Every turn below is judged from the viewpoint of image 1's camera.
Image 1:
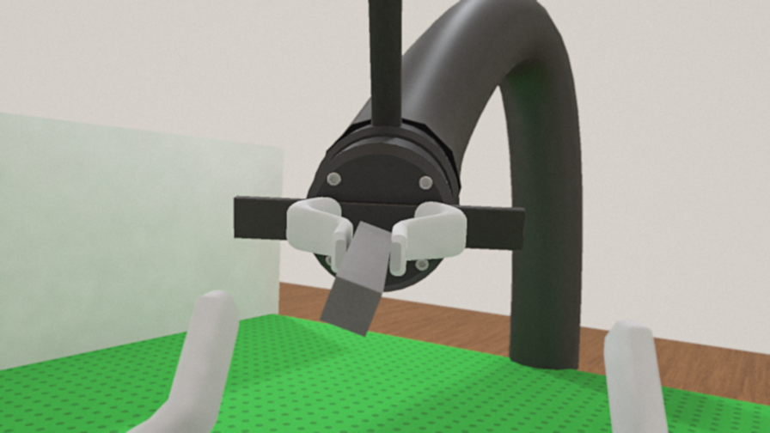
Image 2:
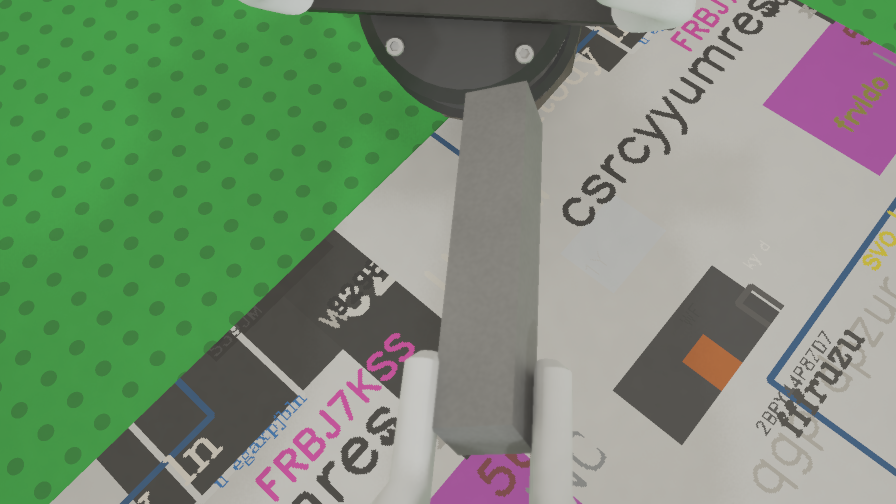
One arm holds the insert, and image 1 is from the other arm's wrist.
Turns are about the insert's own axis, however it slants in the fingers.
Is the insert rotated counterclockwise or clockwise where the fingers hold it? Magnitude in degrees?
Clockwise, 19°
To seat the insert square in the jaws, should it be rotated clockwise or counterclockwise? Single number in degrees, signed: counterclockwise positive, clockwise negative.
19
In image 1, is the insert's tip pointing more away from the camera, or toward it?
Toward
